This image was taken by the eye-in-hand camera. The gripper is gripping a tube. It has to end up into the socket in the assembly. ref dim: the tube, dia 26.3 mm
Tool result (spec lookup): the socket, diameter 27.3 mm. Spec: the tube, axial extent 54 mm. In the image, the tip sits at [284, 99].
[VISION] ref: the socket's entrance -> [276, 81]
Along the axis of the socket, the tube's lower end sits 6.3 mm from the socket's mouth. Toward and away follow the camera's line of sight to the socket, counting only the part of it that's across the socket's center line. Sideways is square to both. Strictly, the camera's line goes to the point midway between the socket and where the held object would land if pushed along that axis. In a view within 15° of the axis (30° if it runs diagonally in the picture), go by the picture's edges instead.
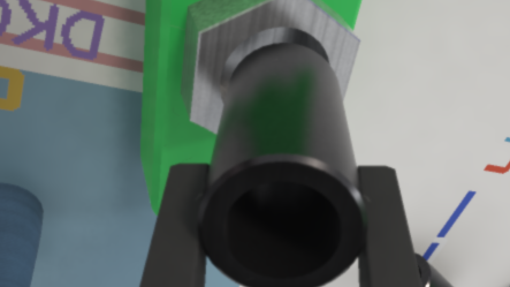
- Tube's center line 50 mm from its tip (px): [283, 218]
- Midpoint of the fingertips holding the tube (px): [283, 171]
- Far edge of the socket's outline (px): [298, 121]
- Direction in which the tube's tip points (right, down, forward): [-0.03, -0.54, 0.84]
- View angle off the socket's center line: 35°
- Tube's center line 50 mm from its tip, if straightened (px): [369, 253]
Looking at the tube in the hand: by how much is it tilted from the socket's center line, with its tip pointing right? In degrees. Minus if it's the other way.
11
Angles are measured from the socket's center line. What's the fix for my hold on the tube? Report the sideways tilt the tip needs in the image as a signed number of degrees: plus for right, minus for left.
-11°
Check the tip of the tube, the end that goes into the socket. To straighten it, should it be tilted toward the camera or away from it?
Toward the camera
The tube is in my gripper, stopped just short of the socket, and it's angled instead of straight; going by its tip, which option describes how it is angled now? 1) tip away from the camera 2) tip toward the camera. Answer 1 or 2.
1
